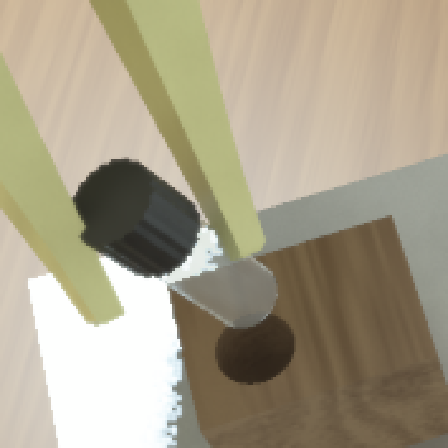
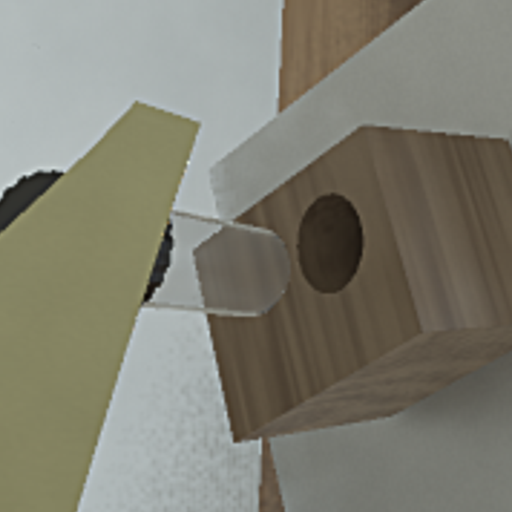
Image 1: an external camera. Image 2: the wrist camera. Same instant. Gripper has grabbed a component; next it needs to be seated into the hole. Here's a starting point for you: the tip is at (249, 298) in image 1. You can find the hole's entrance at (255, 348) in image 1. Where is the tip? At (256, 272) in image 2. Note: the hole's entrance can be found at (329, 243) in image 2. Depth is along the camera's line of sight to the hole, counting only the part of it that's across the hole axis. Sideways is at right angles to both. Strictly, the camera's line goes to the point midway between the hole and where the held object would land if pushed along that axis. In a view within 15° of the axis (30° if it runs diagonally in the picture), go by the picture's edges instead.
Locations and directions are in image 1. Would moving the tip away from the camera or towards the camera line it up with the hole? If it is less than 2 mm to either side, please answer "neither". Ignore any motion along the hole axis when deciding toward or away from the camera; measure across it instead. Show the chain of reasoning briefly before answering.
Image 1: tip at (249, 298), hole at (255, 348)
Image 2: tip at (256, 272), hole at (329, 243)
Let g be the gap along the axis, d the offset away from image 1's camera, and s the offset to the right in image 1
s ≈ 3.2 mm
In image 1 it looks 8.2 mm out along the axis: 0.52 g + 0.86 d - 0.01 s = 8.2
In image 2 it looks 9.7 mm out along the axis: 0.76 g - 0.37 d + 0.53 s = 9.7
Solving: g = 11.7 mm, d = 2.5 mm
=> towards
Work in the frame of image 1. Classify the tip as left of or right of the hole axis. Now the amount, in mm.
right, 3.2 mm
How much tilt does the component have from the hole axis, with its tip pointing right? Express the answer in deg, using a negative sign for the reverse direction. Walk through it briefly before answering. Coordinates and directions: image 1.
Tip at (249, 298)
30 mm back along its center line: (148, 227)
If it were straight, that would be at (203, 207)
The difference has a component of 58.1 px left
At about 6.42 px/mm, that's 58.1 / 6.42 = 9.0 mm
Its tail end leans asin(9.0 / 30) = 17° that way, so its tip points right
=> +17
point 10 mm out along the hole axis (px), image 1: (241, 322)
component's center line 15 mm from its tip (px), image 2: (185, 261)
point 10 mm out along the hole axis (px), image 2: (273, 243)
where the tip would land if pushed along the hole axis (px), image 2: (323, 270)
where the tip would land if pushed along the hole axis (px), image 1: (265, 329)
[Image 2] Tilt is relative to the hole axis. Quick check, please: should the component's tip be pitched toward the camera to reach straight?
Yes
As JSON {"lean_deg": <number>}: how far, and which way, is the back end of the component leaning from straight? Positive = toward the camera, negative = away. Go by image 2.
{"lean_deg": 17}
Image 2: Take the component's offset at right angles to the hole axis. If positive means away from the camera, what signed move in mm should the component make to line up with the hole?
-1.2 mm
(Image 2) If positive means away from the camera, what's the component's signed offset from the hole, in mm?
+1.2 mm
